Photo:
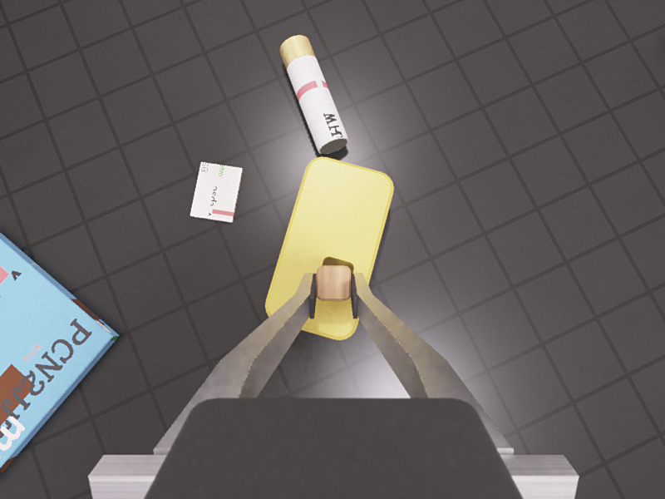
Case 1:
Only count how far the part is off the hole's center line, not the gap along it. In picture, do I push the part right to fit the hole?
Yes
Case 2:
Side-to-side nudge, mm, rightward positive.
1.1 mm
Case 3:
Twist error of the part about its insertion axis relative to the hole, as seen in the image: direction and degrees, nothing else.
counterclockwise 15.8°
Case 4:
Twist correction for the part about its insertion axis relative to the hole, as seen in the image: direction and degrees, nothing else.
clockwise 15.8°
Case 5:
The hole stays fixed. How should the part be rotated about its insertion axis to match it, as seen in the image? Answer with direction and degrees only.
clockwise 15.8 degrees
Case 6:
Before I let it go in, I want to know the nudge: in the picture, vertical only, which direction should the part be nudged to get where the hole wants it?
Up
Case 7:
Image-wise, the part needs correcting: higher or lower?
Higher
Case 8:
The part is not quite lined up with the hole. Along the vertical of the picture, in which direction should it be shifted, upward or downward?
Upward
